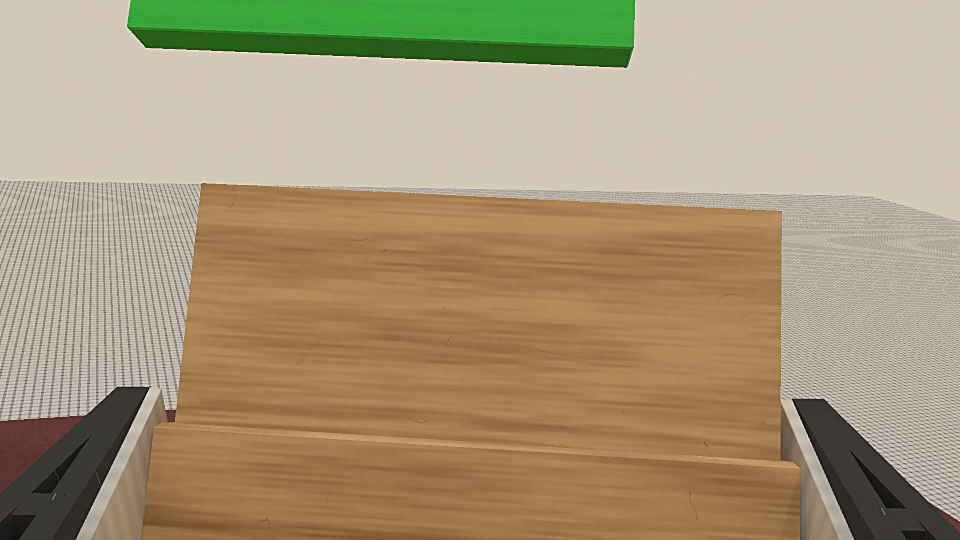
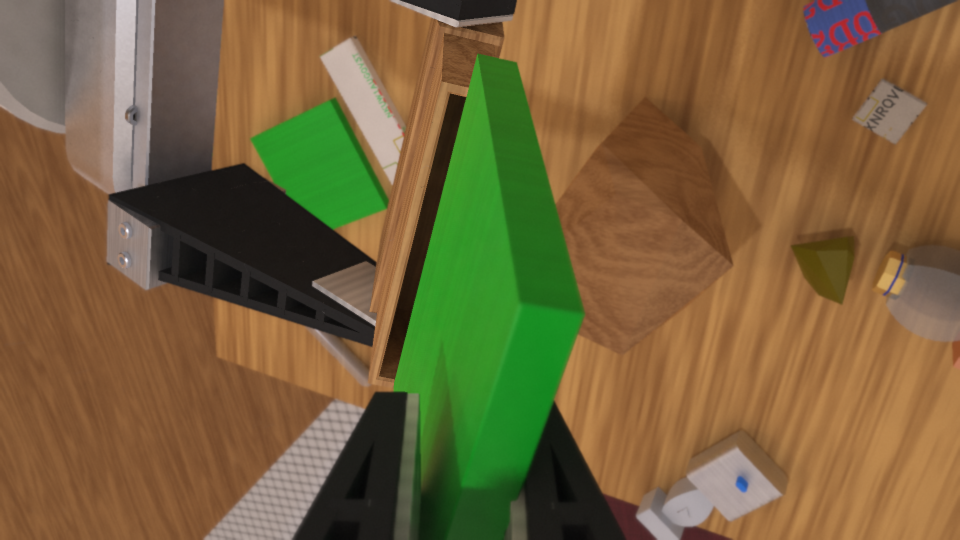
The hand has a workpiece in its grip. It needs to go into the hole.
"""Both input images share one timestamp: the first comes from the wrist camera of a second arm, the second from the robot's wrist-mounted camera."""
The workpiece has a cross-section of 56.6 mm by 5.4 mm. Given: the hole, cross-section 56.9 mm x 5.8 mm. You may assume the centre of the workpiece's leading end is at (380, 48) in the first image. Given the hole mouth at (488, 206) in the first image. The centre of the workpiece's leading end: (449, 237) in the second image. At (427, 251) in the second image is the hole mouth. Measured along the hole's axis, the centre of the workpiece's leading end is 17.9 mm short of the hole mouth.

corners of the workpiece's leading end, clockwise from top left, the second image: (477, 52), (516, 61), (426, 388), (393, 383)
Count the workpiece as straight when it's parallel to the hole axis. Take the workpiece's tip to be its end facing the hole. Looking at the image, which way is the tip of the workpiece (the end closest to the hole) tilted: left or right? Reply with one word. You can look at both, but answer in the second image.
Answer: left
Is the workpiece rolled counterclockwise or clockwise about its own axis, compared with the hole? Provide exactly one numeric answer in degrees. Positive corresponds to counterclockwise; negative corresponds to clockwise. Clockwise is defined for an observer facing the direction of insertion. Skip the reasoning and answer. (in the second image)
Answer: 0
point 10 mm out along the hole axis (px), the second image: (426, 282)
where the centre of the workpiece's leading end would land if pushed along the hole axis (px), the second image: (450, 184)
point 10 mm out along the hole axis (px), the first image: (493, 118)
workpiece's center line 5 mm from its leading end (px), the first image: (383, 8)
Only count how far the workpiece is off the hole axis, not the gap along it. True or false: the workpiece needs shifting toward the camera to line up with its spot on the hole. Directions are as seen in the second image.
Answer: False
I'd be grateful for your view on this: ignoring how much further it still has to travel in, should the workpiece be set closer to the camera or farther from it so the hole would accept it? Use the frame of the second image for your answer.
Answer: farther
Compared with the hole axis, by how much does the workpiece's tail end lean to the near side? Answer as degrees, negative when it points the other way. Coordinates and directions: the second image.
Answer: 0
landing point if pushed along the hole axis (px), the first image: (367, 202)
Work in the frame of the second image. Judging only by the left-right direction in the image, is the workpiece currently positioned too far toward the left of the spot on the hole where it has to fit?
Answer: No
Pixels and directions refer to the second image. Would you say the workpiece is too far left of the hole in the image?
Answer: No
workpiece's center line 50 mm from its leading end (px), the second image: (464, 478)
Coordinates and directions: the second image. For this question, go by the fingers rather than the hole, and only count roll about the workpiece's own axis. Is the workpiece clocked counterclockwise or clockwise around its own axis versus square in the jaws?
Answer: clockwise
